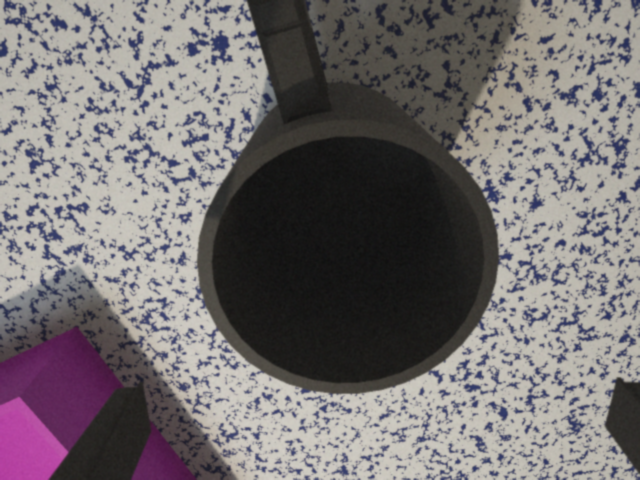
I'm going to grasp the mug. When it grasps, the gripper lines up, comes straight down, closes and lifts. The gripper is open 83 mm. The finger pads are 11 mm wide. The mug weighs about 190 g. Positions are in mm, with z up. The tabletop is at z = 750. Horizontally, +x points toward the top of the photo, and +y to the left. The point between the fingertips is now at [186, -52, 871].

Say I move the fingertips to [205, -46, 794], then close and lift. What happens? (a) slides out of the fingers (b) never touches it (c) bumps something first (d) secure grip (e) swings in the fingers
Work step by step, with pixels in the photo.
Open fingertips: [197, 185] and [470, 182]
Their height above the table: 44 mm
Way in: clear.
The fingers overlap it by 41 mm from their tips.
Width at the pads: 69 mm
Once gripped, the pads press on it about 10° from head-on.
Weight: about 190 g
Center of mass: [334, 189], 5 mm horizontally from the middle of where it's gripped
The pads can hold that.
Answer: d
